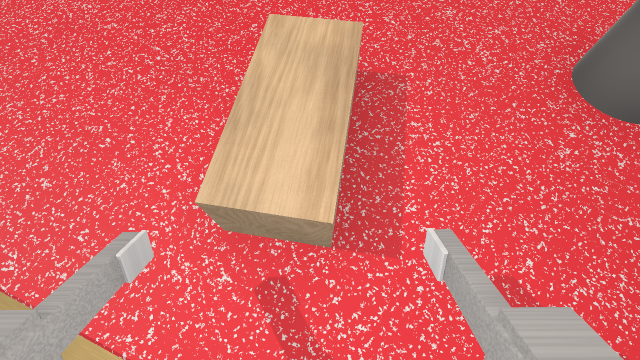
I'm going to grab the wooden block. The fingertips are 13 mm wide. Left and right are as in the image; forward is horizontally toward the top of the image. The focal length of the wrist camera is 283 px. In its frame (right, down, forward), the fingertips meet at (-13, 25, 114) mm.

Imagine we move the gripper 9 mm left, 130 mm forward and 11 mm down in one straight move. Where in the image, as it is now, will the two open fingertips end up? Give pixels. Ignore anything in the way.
(200, 49) and (370, 46)

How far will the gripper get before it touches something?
All the way

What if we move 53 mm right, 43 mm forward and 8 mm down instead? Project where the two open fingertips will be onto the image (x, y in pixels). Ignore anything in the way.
(289, 160) and (512, 158)

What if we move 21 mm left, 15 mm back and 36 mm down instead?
(139, 291) and (362, 290)

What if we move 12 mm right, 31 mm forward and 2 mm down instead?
(197, 176) and (437, 174)

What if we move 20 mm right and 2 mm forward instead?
(200, 239) and (473, 236)
